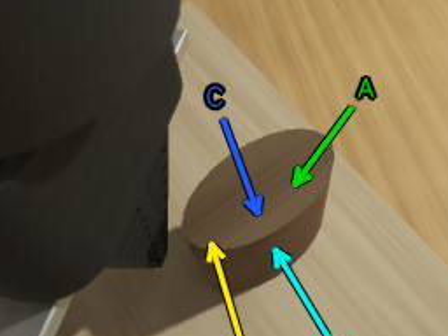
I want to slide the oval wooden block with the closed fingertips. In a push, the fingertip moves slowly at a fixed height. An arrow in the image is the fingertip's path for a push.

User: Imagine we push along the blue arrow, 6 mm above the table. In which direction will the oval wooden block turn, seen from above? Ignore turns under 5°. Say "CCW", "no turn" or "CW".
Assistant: no turn
